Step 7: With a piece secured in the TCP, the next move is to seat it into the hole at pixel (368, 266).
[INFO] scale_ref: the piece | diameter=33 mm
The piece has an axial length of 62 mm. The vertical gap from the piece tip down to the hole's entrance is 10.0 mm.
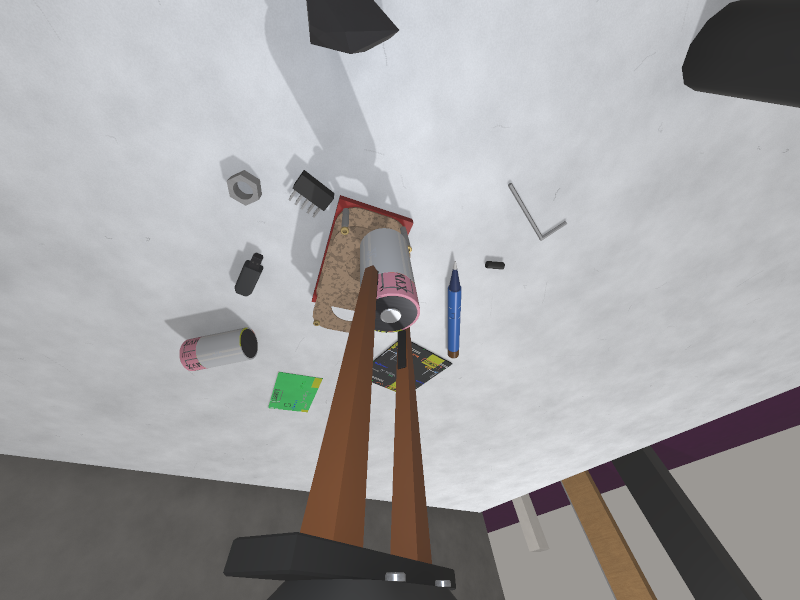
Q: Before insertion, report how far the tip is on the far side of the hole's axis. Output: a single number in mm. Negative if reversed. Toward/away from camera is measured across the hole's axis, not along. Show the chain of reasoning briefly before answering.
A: Tip at (383, 248), hole at (368, 266)
Gap along the axis ≈ 10.0 mm
Pushed straight in, it lands at (382, 241)
Its miss has a component of 23.8 px toward the camera
Scale that way ≈ 1.16 px/mm
Offset = 23.8 / 1.16 = 20.5 mm
Answer: -20.5
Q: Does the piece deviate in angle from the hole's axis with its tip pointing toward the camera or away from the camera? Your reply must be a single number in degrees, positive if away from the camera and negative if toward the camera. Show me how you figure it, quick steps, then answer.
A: Tip at (383, 248)
50 mm back along its center line: (389, 300)
If it were straight, that would be at (389, 294)
The difference has a component of 6.1 px away from the camera
At about 1.33 px/mm, that's 6.1 / 1.33 = 4.6 mm
Its back end leans asin(4.6 / 50) = 5° that way, so its tip points toward the camera
Answer: -5
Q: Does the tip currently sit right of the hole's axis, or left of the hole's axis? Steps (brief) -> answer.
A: Tip at (383, 248), hole at (368, 266)
Gap along the axis ≈ 10.0 mm
Pushed straight in, it lands at (382, 241)
Its miss has a component of 16.5 px right
Scale that way ≈ 1.35 px/mm
Offset = 16.5 / 1.35 = 12.2 mm
Answer: Right
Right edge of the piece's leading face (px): (407, 246)
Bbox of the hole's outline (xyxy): [345, 246, 390, 283]
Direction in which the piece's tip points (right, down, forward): [-0.10, -0.72, 0.69]
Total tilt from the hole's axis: 5 deg
